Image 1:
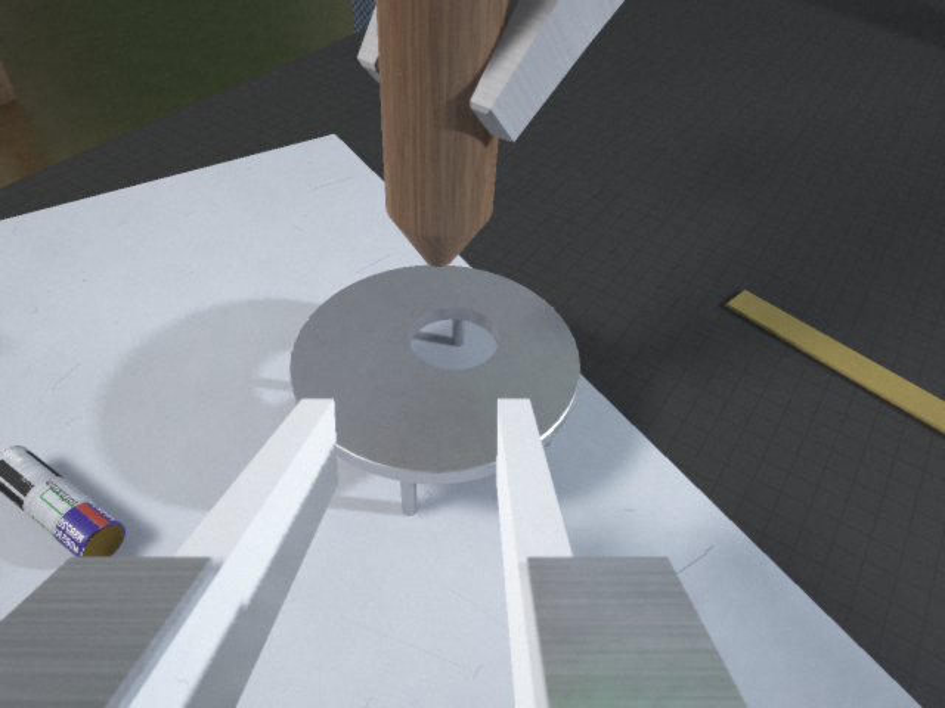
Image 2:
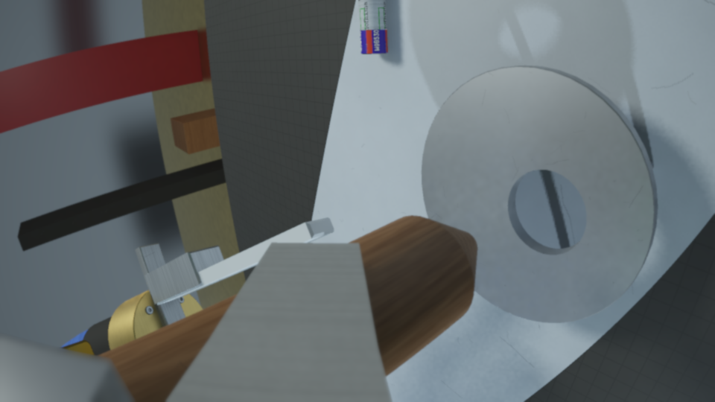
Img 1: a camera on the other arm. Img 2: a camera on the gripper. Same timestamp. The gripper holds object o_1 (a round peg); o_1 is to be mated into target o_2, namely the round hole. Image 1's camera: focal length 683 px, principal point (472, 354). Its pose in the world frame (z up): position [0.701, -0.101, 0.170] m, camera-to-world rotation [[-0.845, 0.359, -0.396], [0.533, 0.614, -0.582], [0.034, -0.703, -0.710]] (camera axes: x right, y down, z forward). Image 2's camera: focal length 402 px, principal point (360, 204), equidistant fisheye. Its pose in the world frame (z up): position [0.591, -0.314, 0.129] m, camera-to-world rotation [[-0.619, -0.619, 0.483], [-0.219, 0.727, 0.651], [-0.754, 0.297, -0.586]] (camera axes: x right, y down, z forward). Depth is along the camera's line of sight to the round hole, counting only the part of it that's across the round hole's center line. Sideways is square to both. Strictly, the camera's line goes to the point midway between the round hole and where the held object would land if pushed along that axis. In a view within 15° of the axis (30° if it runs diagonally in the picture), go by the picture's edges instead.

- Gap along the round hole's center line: 37.8 mm
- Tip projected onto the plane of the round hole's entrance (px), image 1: (438, 348)
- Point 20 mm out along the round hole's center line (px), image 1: (455, 292)
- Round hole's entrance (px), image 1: (454, 337)
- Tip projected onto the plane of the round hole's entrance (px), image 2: (526, 204)
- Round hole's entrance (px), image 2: (545, 213)
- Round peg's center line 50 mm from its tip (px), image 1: (441, 92)
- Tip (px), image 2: (465, 244)
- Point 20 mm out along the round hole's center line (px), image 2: (518, 234)
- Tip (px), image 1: (438, 258)

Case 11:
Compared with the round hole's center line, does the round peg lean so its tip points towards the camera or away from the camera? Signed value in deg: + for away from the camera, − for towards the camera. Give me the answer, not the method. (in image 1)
-1.2

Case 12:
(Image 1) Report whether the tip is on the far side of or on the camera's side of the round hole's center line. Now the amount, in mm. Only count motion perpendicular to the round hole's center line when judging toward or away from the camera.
Camera's side, 5.7 mm

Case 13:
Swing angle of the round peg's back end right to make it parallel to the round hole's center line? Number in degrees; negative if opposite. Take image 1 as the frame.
-0.8
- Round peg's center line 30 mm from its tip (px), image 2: (391, 292)

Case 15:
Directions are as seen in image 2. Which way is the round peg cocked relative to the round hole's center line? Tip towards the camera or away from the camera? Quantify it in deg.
Away, 1.0°
